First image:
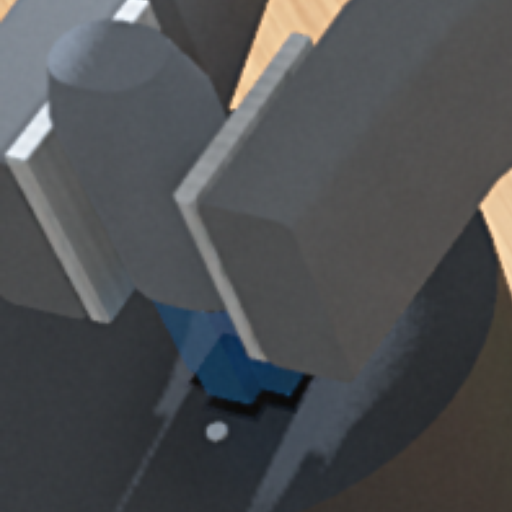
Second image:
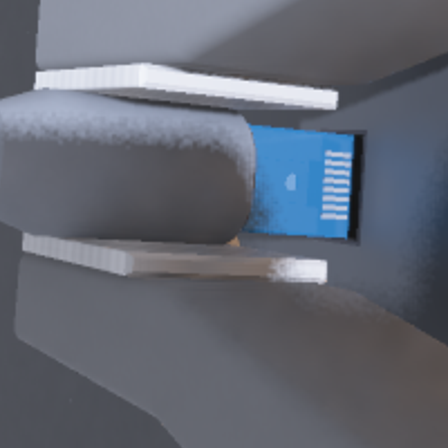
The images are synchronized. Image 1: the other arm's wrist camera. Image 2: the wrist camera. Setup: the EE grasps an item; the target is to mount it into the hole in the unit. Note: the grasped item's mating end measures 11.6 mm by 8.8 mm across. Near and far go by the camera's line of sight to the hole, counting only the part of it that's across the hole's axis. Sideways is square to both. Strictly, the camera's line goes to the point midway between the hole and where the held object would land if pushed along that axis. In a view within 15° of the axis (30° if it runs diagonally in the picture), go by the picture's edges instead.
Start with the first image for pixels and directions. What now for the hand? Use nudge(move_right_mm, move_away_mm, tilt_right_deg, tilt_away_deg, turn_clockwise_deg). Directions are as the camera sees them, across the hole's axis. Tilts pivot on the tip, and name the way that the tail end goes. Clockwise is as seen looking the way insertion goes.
nudge(-0.2, -0.2, 0, 0, 0)
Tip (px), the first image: (255, 361)
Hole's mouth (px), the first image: (258, 370)
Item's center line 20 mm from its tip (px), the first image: (193, 232)
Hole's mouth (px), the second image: (339, 186)
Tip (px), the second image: (332, 185)
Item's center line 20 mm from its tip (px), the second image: (186, 173)
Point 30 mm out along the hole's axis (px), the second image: (114, 168)
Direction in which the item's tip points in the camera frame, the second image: [0.90, 0.10, 0.41]
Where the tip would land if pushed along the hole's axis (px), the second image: (341, 185)
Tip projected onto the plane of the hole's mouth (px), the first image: (259, 368)
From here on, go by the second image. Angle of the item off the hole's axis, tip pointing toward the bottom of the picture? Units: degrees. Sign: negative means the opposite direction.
0
